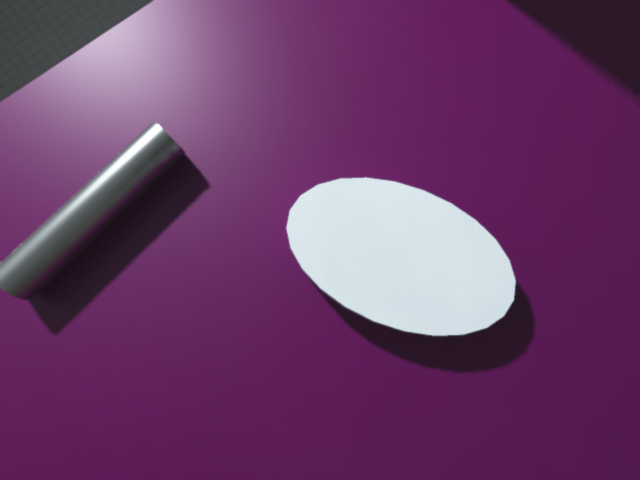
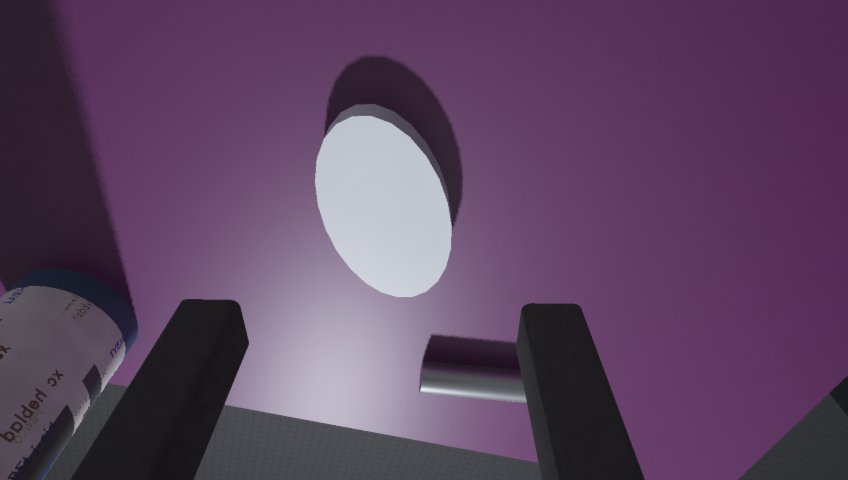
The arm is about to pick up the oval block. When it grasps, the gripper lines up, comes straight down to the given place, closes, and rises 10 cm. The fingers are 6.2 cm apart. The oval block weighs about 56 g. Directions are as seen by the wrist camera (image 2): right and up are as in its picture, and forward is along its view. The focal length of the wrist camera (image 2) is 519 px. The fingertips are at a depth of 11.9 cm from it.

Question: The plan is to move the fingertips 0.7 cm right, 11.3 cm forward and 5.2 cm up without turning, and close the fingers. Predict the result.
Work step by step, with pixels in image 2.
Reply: Open fingertips: (348, 165) and (486, 166)
Their height above the table: 0.3 cm
Way in: a finger hits the oval block at (339, 163).
Answer: A finger hits the oval block on the way in.

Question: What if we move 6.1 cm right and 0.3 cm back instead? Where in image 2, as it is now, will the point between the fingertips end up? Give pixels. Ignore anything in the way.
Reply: (651, 323)

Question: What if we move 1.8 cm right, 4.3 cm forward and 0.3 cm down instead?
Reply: (451, 311)

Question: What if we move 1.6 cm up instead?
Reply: (382, 252)

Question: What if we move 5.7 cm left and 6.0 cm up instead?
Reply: (131, 57)
